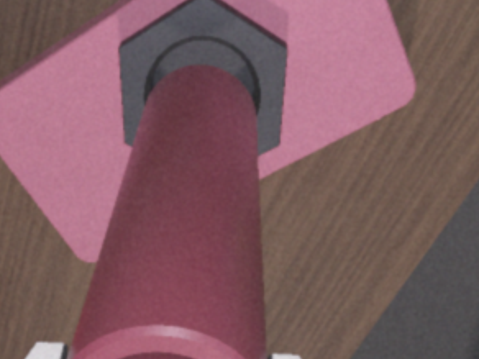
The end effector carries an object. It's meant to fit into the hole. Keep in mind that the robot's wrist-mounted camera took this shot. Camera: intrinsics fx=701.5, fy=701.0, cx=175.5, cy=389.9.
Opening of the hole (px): (202, 98)
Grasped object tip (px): (199, 124)
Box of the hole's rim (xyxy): [149, 42, 254, 149]
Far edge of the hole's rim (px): (196, 149)
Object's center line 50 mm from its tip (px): (190, 197)
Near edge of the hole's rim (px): (208, 42)
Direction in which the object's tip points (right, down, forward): [0.07, -0.65, 0.76]
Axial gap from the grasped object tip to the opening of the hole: 26.0 mm
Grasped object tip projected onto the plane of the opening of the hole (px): (202, 94)
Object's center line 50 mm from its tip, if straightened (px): (190, 201)
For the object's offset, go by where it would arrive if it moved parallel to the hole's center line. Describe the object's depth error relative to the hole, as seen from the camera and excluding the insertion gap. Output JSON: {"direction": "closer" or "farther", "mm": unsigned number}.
{"direction": "closer", "mm": 1.4}
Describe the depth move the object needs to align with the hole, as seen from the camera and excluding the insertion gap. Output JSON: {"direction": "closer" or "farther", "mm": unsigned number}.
{"direction": "farther", "mm": 1.4}
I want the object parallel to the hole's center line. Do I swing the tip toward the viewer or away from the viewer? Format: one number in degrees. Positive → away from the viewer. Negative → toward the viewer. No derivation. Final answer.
-1
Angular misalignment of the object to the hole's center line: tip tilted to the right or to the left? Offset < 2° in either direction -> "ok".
ok
